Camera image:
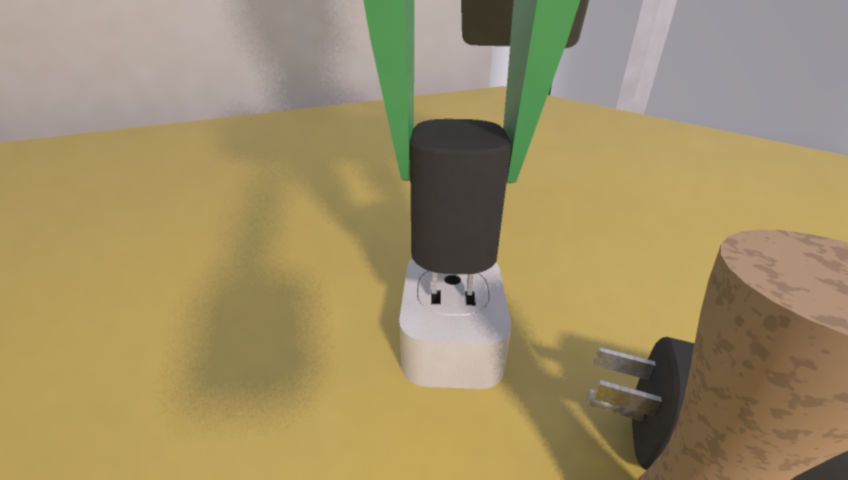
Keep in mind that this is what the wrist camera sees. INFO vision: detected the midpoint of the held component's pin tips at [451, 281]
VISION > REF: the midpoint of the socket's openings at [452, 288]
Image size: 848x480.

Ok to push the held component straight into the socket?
Not yet. Move the held component 1 mm to the right. Then guide it straight in.
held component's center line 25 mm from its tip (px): [454, 222]
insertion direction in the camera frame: [0.00, 0.86, 0.51]
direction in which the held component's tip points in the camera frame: [-0.01, 0.86, 0.51]
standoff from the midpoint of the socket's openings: 4 mm
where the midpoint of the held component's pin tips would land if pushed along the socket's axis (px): [451, 288]
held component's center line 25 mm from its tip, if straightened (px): [454, 222]
